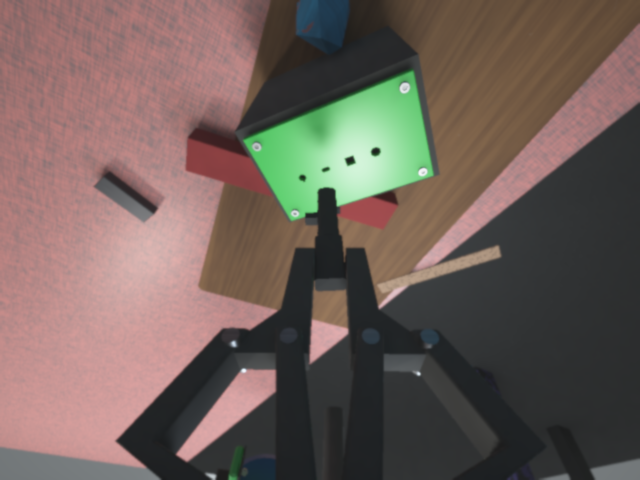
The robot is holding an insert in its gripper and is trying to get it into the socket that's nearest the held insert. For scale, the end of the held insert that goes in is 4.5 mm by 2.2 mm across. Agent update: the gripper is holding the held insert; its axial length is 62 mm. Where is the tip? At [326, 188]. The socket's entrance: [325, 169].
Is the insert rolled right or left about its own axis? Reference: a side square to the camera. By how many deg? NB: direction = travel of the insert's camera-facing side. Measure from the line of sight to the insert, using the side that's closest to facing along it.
Unclear from this view: somewhere between 25.0° left and 8.0° right. A closer look or another angle would help.
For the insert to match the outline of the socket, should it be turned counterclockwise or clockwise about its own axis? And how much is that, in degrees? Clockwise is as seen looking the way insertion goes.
Unclear from this view: probably between 15.0° counterclockwise and 48.0° counterclockwise. I'd look again from closer, or from another side.
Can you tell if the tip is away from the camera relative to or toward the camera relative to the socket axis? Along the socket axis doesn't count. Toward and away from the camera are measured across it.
toward
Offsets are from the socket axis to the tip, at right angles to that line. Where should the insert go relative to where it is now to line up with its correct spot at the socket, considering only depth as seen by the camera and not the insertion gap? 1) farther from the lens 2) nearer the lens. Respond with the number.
1
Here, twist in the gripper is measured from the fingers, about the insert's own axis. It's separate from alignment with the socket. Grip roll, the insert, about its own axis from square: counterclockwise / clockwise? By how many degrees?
Unclear from this view: somewhere between 27.0° clockwise and 6.0° counterclockwise. A closer look or another angle would help.
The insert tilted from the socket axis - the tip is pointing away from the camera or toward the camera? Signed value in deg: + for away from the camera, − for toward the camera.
0.5
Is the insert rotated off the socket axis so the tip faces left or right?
left
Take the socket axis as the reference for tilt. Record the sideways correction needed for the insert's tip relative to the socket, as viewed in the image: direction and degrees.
Right, 1.9°
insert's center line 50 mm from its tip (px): [329, 260]
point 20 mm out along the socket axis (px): [325, 188]
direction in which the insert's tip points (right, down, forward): [-0.02, -0.65, 0.76]
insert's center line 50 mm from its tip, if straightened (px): [324, 261]
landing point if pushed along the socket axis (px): [326, 164]
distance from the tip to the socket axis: 3.3 mm
